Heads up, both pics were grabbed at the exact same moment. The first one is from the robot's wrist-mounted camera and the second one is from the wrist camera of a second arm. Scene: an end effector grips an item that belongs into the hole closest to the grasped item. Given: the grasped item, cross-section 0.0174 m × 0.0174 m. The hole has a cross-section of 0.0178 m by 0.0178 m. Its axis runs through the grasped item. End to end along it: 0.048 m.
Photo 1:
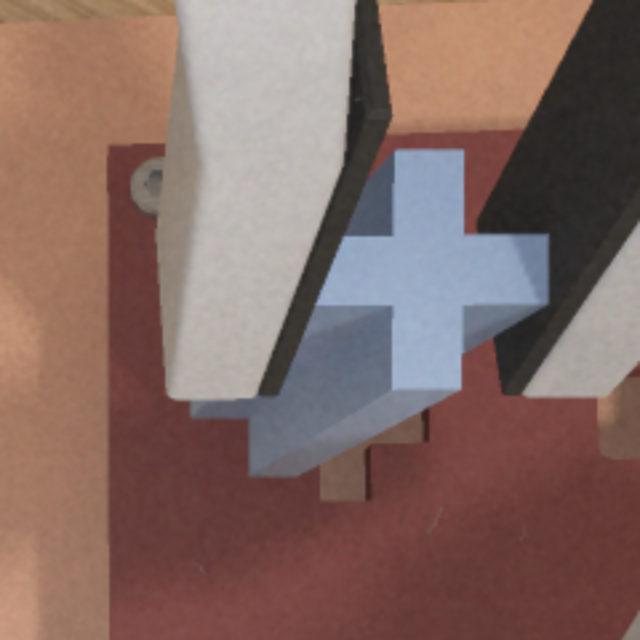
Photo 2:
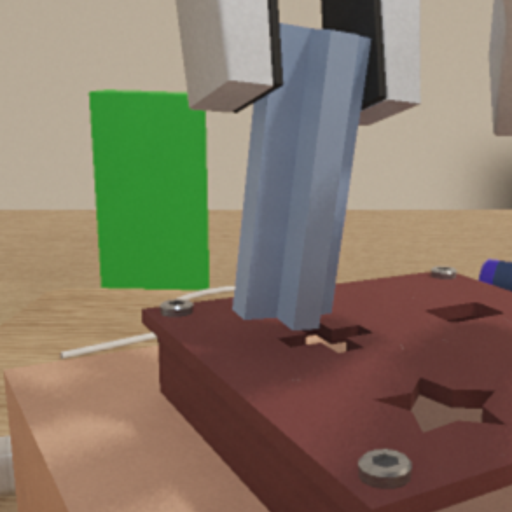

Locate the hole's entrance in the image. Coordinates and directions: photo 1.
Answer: (344, 419)
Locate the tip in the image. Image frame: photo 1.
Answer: (273, 393)
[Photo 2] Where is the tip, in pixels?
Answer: (283, 311)
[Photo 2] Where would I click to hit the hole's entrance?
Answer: (326, 335)
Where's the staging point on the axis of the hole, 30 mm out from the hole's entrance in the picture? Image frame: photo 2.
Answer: (330, 174)
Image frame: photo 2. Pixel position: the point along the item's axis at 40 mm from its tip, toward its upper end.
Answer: (310, 83)
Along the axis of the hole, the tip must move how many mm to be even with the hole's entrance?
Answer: 5 mm
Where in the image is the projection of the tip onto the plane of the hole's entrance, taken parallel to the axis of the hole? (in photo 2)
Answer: (282, 339)
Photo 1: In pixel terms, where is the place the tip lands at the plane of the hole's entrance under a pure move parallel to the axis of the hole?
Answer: (265, 407)
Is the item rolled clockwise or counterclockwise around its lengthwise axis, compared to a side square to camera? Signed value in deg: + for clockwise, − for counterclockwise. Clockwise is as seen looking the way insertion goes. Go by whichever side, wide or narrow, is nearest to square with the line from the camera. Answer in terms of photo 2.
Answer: -29
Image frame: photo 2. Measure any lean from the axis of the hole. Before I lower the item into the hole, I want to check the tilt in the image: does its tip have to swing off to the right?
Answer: Yes
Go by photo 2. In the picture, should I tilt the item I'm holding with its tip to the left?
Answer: No
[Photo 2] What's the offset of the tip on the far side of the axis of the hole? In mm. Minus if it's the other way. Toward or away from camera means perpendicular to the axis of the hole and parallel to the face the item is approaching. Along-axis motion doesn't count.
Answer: -3
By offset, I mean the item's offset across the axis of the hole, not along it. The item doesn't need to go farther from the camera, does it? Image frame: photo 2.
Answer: Yes, it does.
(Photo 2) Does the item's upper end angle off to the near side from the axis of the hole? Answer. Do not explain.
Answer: yes
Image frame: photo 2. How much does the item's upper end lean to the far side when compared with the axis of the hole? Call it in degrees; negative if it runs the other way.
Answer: -2
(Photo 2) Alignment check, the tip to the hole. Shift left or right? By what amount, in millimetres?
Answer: right, 8 mm
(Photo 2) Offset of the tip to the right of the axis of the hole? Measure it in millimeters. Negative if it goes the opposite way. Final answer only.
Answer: -8
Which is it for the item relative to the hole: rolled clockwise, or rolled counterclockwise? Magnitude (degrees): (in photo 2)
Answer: 0°
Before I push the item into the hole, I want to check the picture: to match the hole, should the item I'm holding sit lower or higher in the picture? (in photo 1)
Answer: lower
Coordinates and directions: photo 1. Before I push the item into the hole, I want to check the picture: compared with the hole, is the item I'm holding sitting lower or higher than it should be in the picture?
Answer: higher
